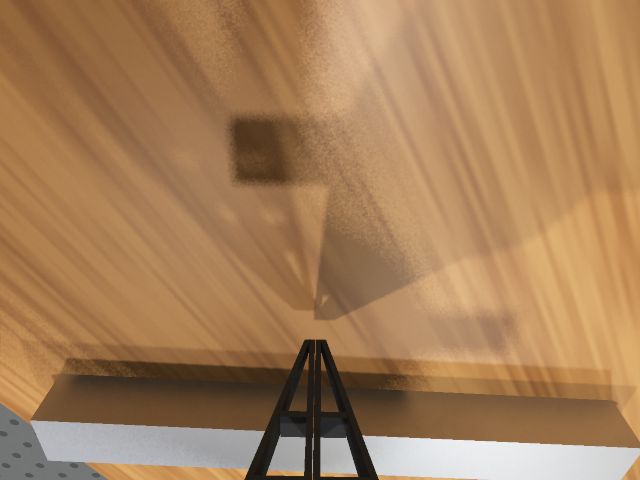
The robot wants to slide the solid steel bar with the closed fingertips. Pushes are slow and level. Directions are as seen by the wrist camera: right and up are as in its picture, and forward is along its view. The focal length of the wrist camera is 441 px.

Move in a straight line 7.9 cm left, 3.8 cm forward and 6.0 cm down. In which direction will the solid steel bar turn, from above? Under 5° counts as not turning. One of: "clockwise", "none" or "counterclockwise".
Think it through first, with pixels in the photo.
The push goes from [315, 344] to [119, 471].
In the photo, it goes mostly left.
The center of mass is at [339, 429].
The push's line passes above the center of mass.
Pushing left, above the center of mass, turns it counterclockwise.
Answer: counterclockwise
